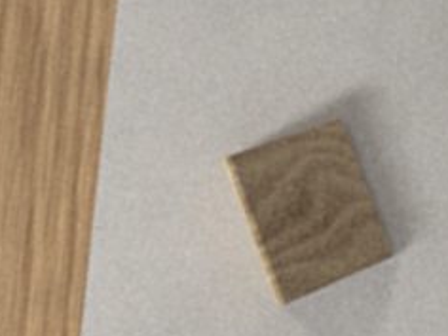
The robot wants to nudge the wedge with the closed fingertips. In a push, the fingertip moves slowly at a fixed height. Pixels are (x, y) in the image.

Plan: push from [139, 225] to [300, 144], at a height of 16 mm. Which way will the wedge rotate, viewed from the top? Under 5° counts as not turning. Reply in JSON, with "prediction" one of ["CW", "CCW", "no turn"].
{"prediction": "CW"}

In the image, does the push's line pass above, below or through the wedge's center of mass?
Above it

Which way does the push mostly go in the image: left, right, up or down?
right
